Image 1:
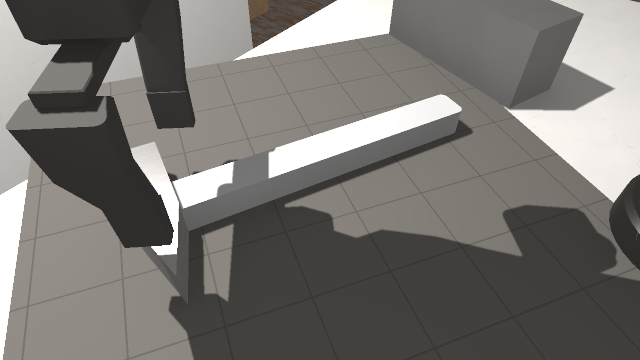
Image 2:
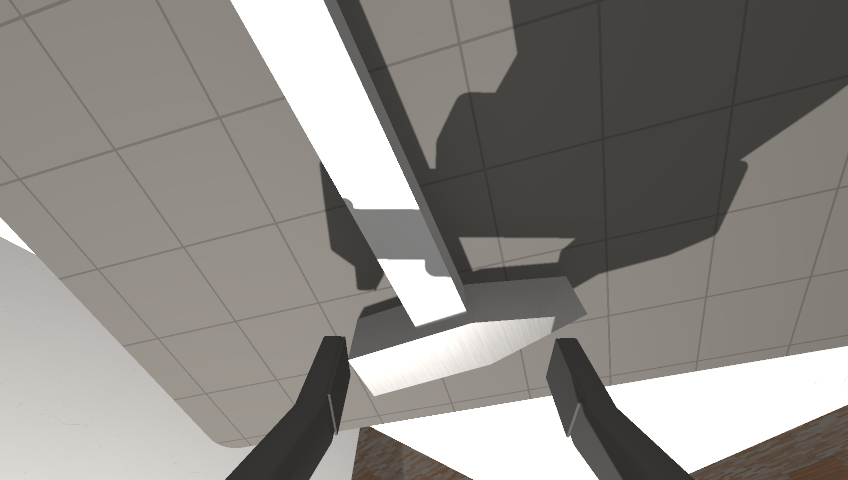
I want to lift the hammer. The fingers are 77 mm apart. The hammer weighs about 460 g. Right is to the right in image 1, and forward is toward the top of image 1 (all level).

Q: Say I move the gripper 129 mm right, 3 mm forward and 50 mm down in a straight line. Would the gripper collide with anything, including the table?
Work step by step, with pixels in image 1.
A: Path of the gripper's tip: (164, 173) to (396, 230)
Height above the table: 38 mm to -12 mm
After 54 mm, a finger hits the hammer at (280, 151).
Answer: Yes.
